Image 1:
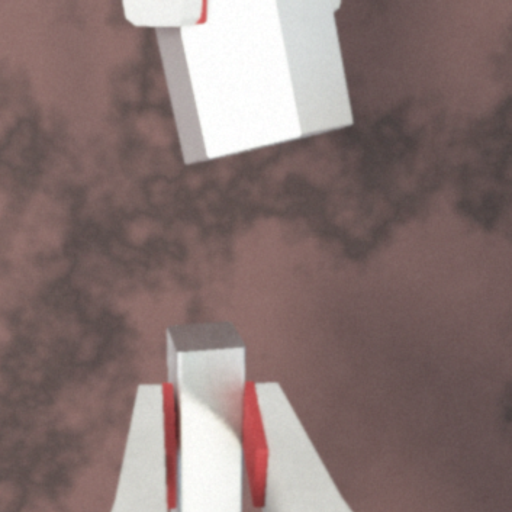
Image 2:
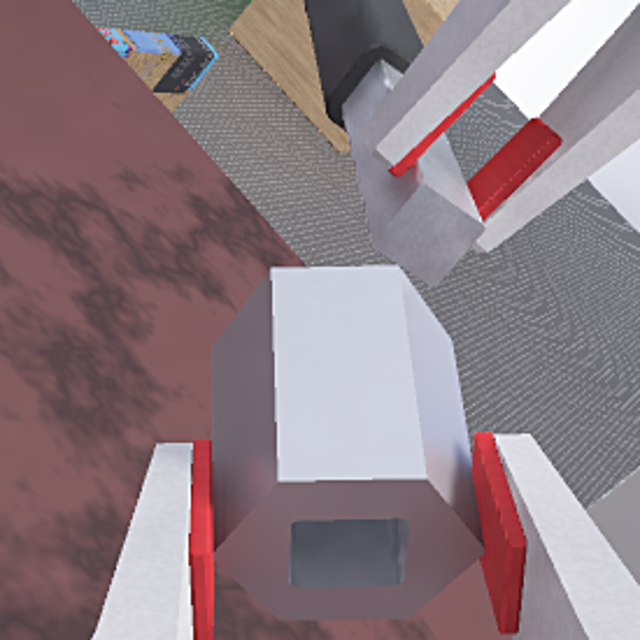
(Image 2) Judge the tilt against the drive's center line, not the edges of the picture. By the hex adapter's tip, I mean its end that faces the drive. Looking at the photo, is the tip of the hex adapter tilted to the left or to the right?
To the right.
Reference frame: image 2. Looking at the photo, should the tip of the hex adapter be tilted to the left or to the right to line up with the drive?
To the left.
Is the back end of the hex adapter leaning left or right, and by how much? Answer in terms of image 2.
Left, 4°
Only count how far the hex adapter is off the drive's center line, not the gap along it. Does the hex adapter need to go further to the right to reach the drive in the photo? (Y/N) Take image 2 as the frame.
Y
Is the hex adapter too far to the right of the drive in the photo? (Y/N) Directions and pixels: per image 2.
N
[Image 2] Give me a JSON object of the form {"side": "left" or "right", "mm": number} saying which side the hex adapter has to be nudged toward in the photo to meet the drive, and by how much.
{"side": "right", "mm": 16.5}
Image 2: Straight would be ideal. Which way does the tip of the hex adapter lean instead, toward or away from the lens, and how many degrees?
Toward the lens, 17°
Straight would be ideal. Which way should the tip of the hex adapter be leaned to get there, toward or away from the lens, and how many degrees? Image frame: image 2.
Away from the lens, 17°
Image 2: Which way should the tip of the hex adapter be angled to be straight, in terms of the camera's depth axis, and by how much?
Away from the camera, 17°
